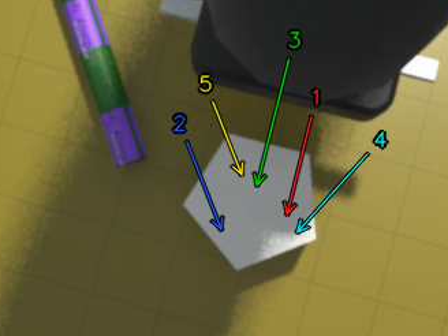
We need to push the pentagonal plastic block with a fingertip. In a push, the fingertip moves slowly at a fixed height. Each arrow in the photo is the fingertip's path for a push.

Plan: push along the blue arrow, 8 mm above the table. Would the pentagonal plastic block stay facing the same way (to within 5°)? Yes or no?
No
